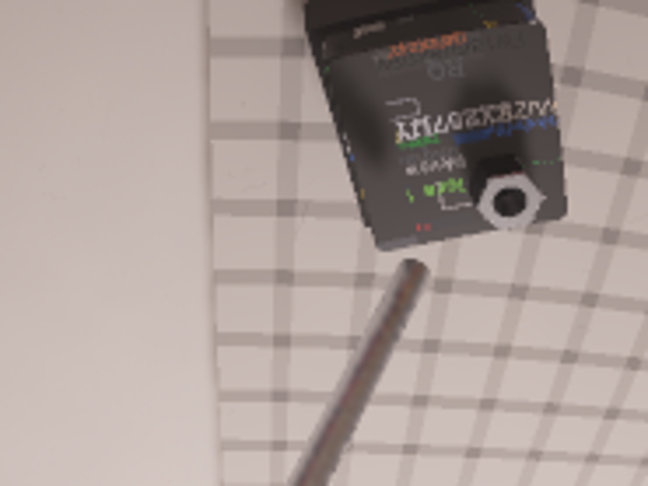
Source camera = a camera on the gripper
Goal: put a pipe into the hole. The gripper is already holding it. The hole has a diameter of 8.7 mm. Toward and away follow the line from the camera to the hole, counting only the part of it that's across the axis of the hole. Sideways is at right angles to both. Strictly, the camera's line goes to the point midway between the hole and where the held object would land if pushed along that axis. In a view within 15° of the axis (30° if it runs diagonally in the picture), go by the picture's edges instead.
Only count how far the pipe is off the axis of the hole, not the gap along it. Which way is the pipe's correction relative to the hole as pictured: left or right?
Right
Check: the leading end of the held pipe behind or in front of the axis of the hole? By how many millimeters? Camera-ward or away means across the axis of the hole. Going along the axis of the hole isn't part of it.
9 mm behind
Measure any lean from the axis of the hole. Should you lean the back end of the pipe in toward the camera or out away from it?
toward
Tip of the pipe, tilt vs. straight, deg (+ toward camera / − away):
9.9°
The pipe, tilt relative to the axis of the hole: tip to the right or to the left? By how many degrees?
31.9 deg right
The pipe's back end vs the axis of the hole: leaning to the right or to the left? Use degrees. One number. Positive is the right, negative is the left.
-31.9
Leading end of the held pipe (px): (415, 269)
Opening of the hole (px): (510, 202)
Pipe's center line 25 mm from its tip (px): (375, 347)
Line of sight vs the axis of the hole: 30.4 deg
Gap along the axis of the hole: 4 mm
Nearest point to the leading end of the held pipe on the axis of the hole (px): (513, 209)
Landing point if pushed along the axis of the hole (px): (413, 262)
